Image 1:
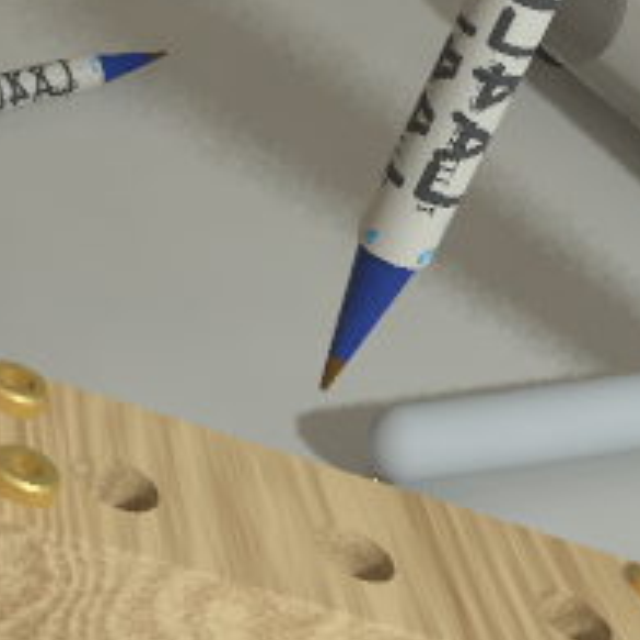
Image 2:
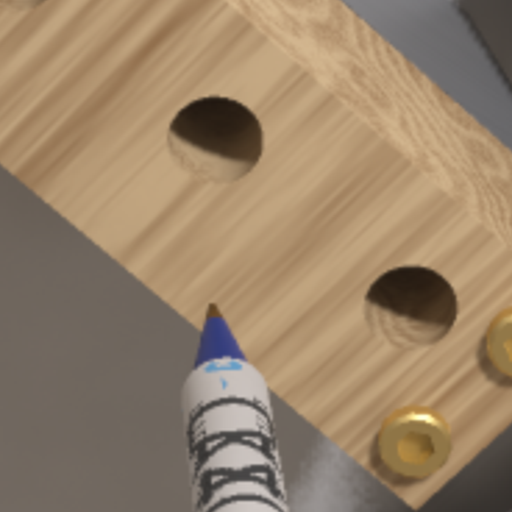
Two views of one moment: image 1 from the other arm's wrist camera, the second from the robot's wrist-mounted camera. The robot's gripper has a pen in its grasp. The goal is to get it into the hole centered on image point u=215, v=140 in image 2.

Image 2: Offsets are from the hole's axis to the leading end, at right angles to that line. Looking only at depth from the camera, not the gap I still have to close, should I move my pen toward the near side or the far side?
Toward the near side.
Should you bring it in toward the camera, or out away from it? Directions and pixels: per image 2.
In toward the camera
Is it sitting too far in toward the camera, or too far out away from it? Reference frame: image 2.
Too far out away from it
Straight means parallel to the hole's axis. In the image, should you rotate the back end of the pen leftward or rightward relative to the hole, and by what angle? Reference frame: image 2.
Leftward, 4°
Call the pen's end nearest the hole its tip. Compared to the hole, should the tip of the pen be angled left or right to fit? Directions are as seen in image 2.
Right.
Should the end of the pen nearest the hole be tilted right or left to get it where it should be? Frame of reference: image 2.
right
